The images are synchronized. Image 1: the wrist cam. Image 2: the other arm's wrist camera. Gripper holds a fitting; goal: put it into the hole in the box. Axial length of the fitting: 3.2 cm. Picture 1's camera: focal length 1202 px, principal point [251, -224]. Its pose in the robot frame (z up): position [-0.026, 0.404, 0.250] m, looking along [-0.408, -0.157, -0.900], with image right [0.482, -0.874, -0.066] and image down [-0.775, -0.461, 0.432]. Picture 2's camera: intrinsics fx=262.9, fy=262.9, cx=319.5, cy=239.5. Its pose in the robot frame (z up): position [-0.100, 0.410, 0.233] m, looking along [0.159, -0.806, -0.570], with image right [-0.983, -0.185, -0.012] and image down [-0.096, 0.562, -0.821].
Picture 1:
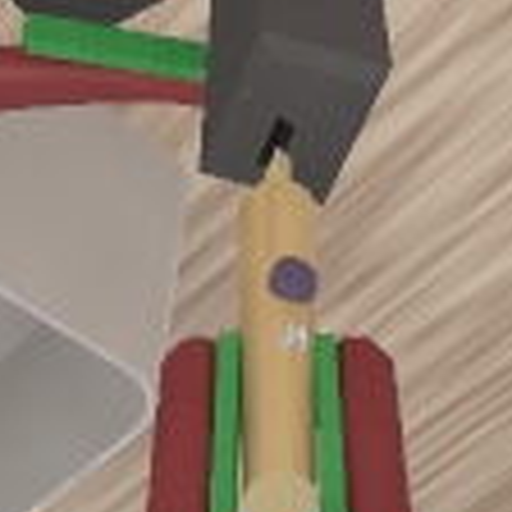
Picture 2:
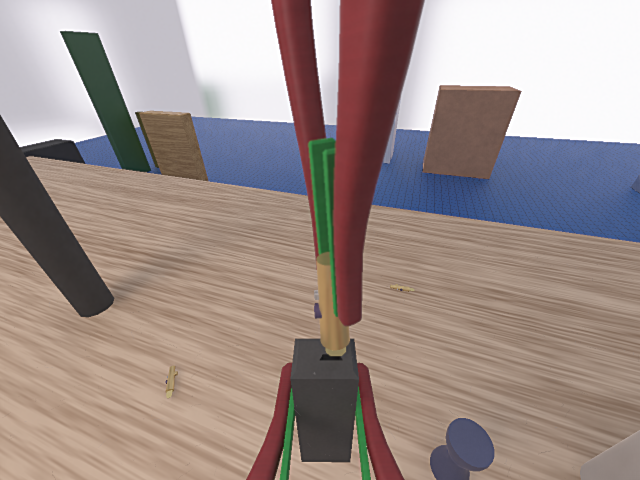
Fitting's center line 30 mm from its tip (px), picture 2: [330, 267]
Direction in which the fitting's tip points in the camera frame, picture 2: [0.07, 0.84, 0.54]
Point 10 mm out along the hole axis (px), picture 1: [277, 231]
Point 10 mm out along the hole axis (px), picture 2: [331, 332]
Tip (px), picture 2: [336, 354]

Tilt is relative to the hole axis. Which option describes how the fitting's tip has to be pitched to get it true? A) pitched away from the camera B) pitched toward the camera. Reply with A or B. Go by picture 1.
B

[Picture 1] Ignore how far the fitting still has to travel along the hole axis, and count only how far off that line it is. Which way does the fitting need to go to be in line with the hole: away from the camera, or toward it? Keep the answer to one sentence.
It needs to go toward the camera.

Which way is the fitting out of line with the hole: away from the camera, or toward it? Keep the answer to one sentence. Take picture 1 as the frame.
It is out of line away from the camera.
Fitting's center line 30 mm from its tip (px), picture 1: [278, 467]
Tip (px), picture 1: [275, 160]
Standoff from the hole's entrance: 0 mm
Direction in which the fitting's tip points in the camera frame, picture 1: [0.01, -0.39, 0.92]
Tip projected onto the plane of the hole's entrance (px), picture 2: [336, 356]
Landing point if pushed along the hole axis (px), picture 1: [275, 156]
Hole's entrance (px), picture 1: [276, 144]

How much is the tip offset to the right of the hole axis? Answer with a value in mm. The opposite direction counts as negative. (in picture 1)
0

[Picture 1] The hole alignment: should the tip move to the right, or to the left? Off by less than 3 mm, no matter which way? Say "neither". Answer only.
neither
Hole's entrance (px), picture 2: [331, 357]
